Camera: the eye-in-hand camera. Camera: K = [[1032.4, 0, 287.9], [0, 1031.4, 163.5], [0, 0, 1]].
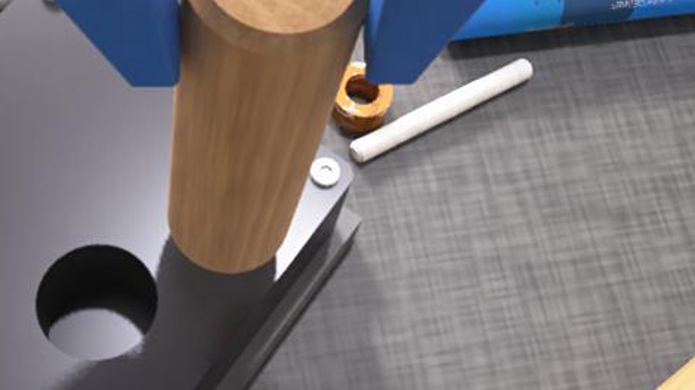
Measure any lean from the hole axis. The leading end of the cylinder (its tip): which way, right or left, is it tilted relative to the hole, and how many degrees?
Left, 2°
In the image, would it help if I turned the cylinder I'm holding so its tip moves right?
Yes
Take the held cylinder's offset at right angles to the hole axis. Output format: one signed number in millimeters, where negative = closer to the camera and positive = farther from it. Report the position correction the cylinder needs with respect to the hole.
-10.7
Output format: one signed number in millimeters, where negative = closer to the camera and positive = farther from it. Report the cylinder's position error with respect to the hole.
10.7
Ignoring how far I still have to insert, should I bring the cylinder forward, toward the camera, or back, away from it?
I should bring it forward.
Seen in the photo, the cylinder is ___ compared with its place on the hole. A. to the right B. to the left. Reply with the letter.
A
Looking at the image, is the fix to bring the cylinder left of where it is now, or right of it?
The fix is to bring it left.
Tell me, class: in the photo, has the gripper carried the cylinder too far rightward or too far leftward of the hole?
It has carried it too far rightward.
